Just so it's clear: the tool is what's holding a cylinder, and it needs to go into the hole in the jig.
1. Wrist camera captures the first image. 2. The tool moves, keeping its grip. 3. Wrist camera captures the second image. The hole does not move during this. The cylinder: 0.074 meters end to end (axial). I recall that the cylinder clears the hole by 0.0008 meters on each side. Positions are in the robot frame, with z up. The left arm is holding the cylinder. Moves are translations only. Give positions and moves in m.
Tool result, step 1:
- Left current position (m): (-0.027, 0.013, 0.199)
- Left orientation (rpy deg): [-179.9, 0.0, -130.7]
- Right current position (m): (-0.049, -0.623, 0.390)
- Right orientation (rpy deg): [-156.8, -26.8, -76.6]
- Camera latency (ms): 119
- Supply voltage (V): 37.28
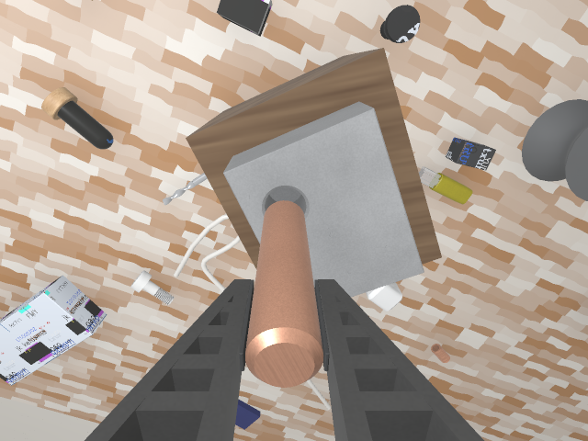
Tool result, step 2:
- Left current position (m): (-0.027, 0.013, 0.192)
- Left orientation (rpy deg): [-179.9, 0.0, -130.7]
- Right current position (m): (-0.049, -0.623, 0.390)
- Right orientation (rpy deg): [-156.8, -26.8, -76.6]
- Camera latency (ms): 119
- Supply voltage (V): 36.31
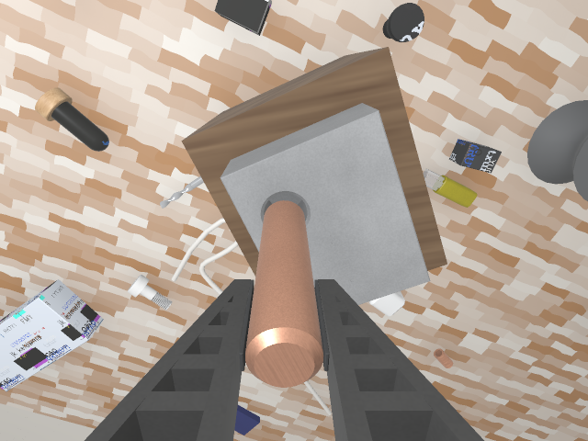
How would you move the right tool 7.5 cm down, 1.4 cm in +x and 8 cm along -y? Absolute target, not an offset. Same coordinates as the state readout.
(-0.035, -0.703, 0.315)
